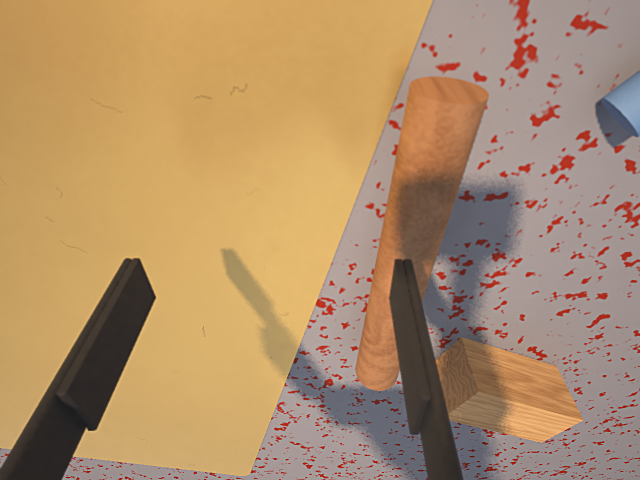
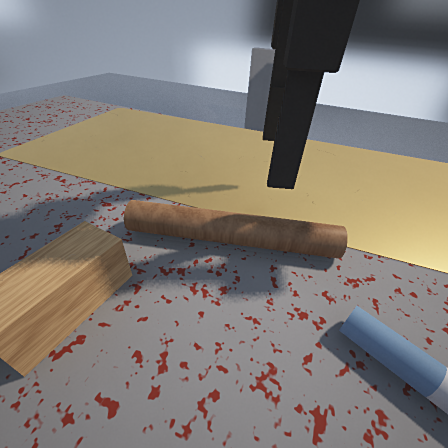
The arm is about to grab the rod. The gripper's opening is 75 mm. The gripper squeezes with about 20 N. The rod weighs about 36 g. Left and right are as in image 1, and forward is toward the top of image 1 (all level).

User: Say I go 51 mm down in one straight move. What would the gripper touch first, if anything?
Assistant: The rod
